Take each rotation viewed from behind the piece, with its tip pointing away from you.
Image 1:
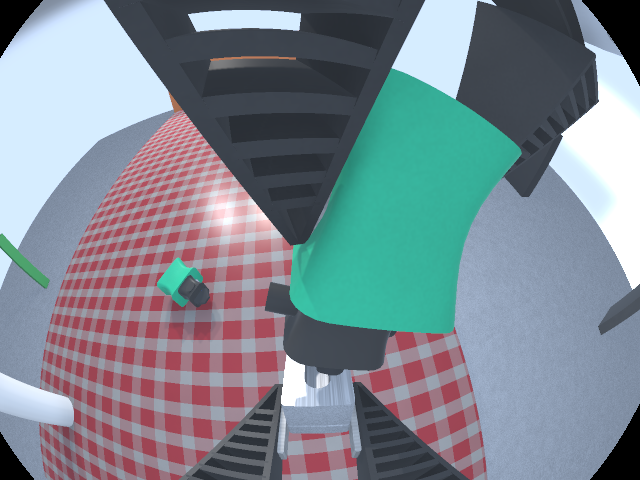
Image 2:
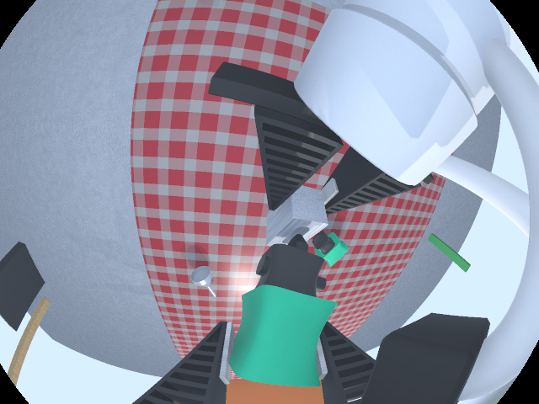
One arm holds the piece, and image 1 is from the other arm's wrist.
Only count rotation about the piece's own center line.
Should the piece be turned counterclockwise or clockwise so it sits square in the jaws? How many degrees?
counterclockwise, 20 degrees
